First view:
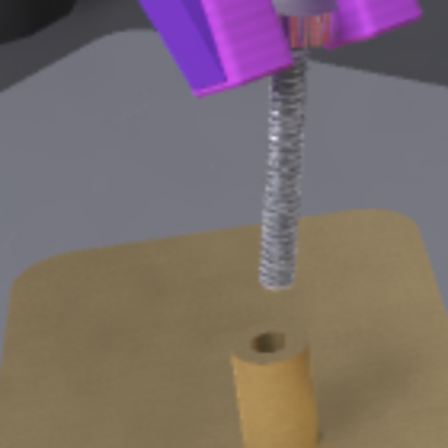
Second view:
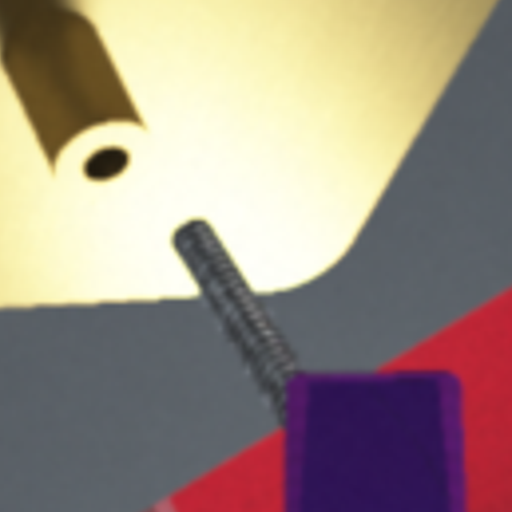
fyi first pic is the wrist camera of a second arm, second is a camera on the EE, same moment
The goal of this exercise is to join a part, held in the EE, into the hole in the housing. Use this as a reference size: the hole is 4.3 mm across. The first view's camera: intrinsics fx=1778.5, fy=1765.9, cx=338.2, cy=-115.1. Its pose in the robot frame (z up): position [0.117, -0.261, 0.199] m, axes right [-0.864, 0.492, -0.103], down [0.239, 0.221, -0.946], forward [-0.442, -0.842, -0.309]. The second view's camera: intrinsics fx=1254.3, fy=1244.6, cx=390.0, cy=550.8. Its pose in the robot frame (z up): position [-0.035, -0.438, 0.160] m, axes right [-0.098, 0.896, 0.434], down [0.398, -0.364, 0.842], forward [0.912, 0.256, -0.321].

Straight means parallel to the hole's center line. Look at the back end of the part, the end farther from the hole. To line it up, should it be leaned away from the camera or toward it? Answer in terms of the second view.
Away
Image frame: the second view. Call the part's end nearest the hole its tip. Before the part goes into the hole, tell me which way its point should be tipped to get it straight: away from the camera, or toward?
Toward
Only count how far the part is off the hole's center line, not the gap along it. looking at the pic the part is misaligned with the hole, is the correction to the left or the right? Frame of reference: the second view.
to the left
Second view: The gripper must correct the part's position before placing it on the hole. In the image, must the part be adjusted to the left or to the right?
To the left
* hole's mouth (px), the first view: [269, 342]
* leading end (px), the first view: [276, 282]
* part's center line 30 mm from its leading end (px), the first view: [292, 23]
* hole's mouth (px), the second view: [106, 164]
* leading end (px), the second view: [190, 234]
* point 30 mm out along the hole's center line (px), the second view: [252, 460]
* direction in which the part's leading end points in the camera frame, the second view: [-0.47, -0.75, 0.47]
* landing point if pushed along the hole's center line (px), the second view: [147, 149]
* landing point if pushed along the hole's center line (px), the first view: [286, 355]
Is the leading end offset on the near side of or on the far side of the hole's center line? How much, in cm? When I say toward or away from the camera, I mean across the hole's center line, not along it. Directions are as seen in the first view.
near side, 0.32 cm
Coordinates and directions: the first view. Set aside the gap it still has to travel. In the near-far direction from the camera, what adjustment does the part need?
Move it farther from the camera.
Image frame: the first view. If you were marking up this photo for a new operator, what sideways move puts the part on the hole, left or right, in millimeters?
Left, 1.7 mm
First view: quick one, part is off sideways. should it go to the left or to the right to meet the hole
to the left
